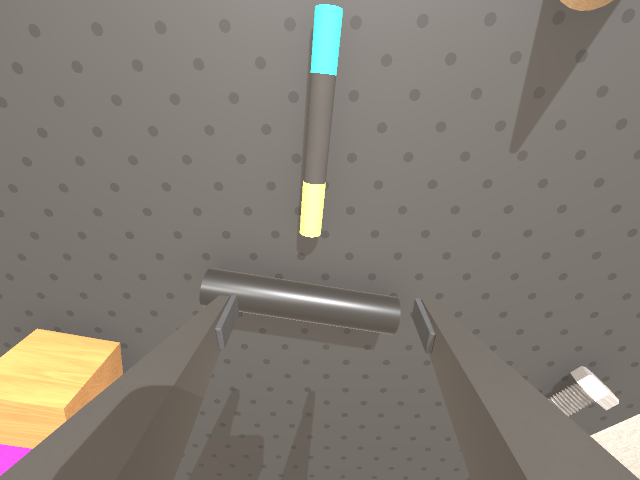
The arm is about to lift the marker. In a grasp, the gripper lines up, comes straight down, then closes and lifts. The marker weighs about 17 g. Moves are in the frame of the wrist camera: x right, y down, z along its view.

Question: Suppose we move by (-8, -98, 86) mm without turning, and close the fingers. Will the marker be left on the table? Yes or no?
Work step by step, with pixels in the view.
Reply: Open fingertips: (260, 129) and (360, 130)
Their height above the table: 7 mm
Way in: clear.
The fingers overlap it by 9 mm from their tips.
Width at the pads: 16 mm
Once gripped, the pads press on it head-on.
Weight: about 17 g
Center of mass: (318, 137), 5 mm horizontally from the middle of where it's gripped
The pads can hold that.
Answer: No
